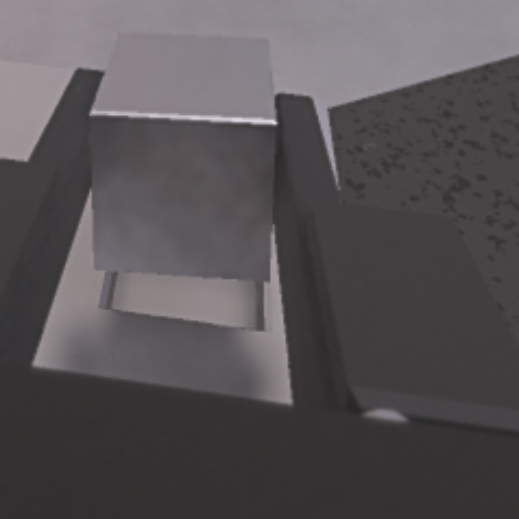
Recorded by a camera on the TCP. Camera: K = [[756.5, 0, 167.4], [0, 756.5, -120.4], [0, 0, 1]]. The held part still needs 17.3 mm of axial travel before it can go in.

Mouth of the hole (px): (190, 247)
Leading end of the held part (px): (186, 218)
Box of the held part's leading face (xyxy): [93, 165, 269, 284]
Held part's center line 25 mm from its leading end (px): (188, 89)
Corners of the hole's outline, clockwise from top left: (128, 183), (262, 201), (265, 326), (105, 303)
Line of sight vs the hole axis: 41°
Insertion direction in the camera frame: [-0.07, 0.92, 0.39]
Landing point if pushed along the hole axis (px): (179, 288)
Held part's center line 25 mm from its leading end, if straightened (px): (199, 103)
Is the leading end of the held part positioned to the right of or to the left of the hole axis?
Left
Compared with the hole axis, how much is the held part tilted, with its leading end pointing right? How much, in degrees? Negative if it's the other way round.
5
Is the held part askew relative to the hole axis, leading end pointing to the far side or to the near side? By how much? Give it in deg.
Near side, 8°
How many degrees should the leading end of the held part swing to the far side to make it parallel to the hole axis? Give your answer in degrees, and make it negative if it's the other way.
8
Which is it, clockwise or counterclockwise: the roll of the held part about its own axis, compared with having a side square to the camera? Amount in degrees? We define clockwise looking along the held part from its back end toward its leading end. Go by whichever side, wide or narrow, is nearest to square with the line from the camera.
Clockwise, 4°
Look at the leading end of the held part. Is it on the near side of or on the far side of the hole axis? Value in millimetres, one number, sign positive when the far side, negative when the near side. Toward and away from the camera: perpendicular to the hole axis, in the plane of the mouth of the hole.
-9
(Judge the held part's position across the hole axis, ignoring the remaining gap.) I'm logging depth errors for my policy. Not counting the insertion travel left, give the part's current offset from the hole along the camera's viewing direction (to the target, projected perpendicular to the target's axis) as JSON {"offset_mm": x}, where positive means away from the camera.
{"offset_mm": -9}
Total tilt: 10°
